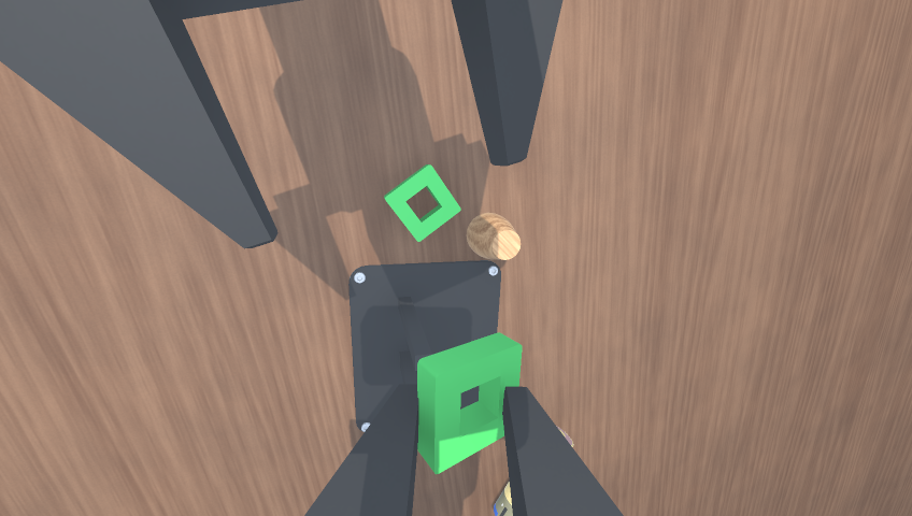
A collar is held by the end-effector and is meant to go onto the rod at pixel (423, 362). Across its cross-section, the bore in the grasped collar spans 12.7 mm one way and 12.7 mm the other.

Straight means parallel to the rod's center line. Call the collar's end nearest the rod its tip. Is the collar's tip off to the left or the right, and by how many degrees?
The left, 19.4°
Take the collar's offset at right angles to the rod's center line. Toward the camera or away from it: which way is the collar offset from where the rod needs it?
Toward
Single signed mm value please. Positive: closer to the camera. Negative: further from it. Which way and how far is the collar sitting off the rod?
11.2
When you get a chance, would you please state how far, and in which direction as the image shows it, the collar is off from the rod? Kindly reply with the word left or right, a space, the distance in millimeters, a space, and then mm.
right 7.8 mm
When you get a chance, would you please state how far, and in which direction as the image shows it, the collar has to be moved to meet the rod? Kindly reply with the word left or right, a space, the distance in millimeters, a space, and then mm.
left 7.8 mm
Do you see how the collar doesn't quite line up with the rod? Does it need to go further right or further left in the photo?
It needs to go further left.
